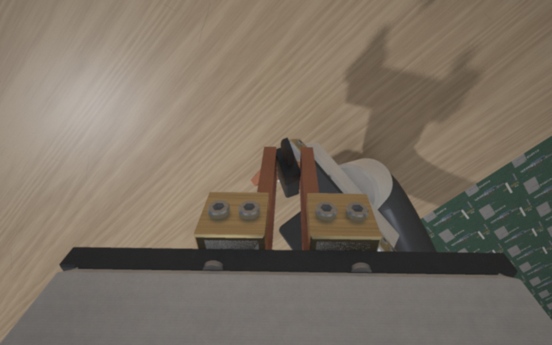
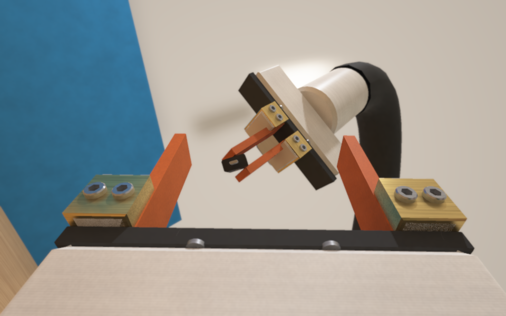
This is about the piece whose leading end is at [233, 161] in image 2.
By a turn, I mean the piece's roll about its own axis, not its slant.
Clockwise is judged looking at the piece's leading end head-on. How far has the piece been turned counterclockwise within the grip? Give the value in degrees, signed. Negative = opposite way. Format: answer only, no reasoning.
-20.4

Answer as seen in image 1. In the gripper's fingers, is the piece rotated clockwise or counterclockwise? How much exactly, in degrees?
20.4° counterclockwise

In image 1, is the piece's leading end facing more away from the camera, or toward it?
away
